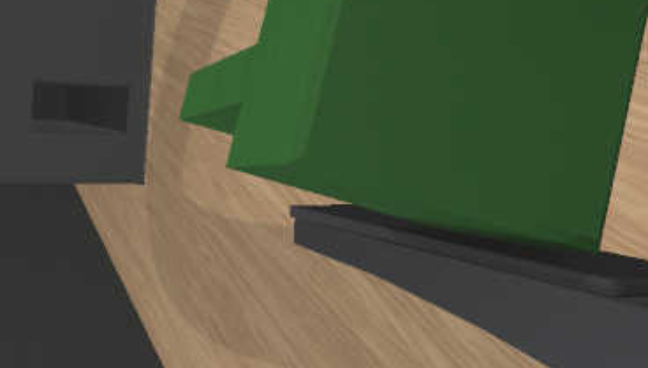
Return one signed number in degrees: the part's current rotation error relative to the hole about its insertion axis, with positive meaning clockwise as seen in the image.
14.3
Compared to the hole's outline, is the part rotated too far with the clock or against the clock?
with
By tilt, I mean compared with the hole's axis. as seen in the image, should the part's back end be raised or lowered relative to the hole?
it should be lowered.
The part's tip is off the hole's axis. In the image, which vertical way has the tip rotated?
Down
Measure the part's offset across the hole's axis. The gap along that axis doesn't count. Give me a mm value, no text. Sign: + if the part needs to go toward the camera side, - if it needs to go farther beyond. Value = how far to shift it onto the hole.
9
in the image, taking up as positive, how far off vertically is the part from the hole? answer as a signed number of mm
+3 mm
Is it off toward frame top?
Yes
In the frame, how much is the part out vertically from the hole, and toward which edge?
3 mm, toward the top edge
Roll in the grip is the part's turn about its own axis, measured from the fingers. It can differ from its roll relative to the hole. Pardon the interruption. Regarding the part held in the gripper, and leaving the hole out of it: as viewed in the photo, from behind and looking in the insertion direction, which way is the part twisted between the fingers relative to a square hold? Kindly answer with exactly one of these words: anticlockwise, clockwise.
clockwise
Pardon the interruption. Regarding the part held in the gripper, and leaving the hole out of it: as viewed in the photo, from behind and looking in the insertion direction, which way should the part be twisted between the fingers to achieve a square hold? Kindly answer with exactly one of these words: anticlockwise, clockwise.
anticlockwise
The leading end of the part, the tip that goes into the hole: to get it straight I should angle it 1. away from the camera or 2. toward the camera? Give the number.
2
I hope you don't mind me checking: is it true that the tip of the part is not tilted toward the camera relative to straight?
Yes
